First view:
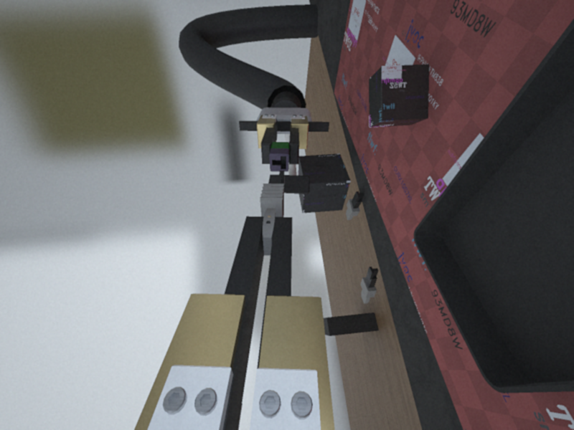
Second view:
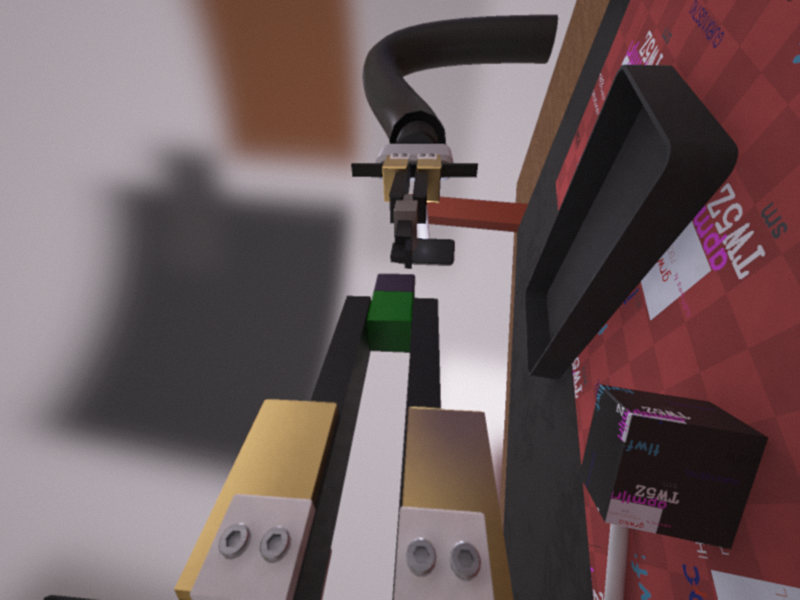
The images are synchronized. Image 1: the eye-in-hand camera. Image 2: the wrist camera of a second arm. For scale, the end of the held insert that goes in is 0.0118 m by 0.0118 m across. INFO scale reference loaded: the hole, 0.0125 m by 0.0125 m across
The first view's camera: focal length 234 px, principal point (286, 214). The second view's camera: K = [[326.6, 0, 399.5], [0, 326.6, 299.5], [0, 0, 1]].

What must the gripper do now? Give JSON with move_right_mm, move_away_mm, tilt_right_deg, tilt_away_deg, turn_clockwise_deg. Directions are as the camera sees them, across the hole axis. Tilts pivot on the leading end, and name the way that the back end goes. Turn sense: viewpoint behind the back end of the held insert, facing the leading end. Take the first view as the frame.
{"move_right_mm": 0.0, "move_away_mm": 0.0, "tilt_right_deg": 0, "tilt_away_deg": 0, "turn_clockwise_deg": 0}
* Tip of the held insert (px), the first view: (277, 176)
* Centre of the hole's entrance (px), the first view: (279, 162)
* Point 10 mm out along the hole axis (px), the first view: (278, 167)
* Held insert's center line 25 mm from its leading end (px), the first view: (275, 191)
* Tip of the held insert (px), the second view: (400, 259)
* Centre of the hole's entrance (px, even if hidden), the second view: (396, 289)
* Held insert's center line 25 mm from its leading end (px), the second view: (404, 238)
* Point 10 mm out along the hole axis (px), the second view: (398, 277)
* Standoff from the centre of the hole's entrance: 28.1 mm
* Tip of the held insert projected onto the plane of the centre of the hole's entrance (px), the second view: (396, 289)
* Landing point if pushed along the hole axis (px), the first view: (279, 162)
